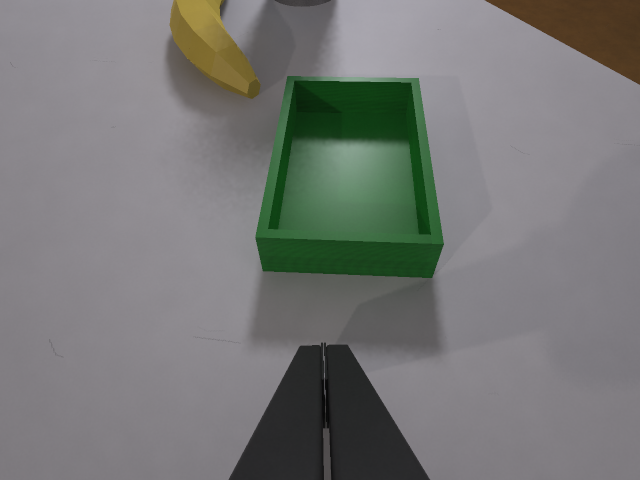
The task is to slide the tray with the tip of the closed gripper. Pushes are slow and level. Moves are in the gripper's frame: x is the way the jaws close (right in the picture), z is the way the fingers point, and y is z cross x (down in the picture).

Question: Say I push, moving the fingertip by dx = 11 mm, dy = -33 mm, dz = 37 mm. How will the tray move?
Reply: It slides along with almost no turn.
